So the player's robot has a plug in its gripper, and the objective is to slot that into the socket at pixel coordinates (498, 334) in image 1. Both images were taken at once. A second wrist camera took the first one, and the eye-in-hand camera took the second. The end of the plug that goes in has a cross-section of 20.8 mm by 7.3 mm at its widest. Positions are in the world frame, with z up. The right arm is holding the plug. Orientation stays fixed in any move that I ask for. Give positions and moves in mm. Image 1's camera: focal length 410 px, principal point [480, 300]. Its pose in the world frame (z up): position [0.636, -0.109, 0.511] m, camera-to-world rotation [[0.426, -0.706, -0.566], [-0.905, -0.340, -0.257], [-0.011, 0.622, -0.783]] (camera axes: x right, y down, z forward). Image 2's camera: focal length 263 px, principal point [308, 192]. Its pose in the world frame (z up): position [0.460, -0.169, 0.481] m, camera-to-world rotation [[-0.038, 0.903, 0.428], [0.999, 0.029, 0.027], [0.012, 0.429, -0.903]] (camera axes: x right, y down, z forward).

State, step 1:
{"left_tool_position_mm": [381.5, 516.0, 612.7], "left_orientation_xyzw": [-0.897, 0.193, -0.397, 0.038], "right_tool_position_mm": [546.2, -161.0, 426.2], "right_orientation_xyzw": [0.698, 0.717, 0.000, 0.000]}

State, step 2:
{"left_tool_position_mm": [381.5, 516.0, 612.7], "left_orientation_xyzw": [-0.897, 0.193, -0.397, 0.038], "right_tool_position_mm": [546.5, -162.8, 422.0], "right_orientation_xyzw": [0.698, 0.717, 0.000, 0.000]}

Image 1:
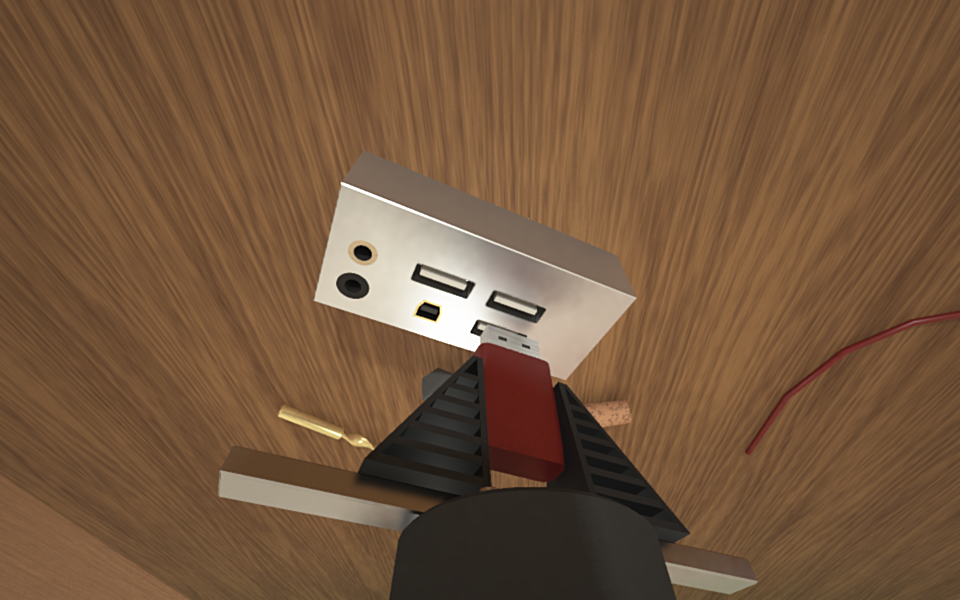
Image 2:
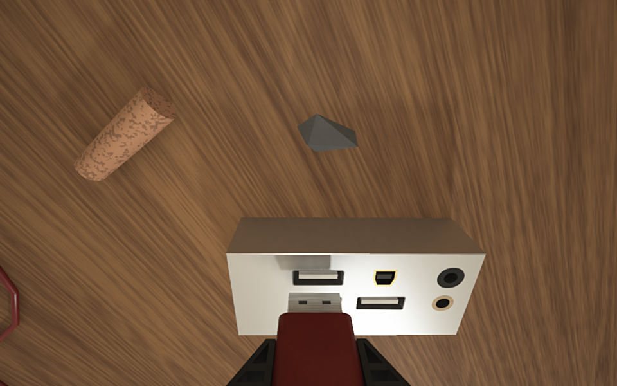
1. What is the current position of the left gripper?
[381.5, 516.0, 612.7]
